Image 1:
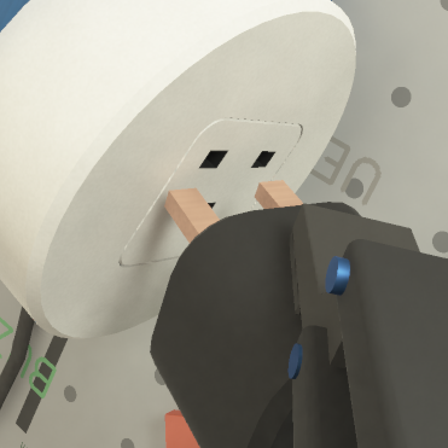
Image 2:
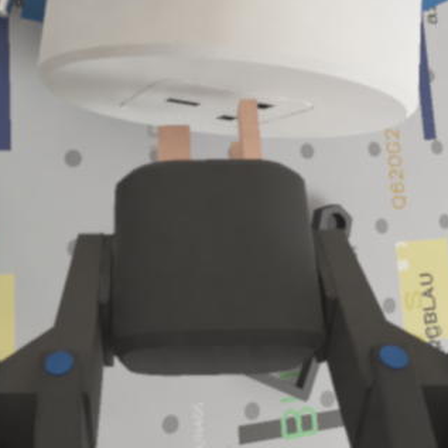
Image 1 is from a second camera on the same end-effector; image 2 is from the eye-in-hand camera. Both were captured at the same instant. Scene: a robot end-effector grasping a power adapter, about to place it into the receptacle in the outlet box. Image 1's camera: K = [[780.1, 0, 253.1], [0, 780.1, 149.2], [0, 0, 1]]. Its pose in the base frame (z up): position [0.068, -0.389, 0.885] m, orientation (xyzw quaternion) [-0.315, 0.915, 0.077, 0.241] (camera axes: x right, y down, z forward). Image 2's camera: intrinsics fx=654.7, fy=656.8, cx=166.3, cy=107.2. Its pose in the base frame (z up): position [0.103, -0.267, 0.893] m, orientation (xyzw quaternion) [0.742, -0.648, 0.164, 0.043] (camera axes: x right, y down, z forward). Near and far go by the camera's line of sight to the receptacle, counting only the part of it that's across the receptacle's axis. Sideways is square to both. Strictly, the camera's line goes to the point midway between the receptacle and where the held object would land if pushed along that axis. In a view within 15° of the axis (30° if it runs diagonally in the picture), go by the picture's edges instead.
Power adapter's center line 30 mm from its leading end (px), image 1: (284, 324)
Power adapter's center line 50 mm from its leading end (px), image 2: (214, 337)
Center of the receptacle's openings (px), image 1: (217, 192)

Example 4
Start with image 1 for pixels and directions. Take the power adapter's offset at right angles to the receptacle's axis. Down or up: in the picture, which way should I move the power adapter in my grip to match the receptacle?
up

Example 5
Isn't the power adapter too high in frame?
No
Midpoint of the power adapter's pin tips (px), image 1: (213, 226)
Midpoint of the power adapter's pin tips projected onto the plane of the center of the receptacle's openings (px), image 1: (193, 206)
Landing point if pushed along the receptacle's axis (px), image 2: (206, 100)
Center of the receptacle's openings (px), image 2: (209, 106)

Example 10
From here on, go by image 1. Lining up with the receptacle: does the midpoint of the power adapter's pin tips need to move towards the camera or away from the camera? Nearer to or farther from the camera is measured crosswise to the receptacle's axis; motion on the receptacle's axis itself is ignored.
Away

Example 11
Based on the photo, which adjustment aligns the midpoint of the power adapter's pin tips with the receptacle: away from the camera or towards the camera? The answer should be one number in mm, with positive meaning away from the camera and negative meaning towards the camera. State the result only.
+5
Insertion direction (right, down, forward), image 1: [-0.69, -0.61, 0.39]

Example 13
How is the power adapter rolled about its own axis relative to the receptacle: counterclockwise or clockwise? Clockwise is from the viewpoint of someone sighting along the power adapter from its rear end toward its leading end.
Counterclockwise

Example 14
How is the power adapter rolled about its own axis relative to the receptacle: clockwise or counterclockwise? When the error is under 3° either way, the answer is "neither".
Counterclockwise
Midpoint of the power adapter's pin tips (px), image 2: (203, 127)
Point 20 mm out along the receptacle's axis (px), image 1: (279, 250)
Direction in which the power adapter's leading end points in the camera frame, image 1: [-0.49, -0.56, 0.67]
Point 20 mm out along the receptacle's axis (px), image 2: (202, 183)

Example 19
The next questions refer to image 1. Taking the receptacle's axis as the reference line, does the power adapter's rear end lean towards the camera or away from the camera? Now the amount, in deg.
Towards, 19°

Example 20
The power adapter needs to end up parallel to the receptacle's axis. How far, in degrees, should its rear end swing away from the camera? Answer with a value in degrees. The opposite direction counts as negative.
+19

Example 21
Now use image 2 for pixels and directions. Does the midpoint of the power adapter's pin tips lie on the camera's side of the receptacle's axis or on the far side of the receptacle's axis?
Camera's side

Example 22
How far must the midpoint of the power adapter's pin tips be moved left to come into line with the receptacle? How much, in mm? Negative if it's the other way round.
-1

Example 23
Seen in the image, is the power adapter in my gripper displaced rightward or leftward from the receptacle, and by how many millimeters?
Leftward, 1 mm
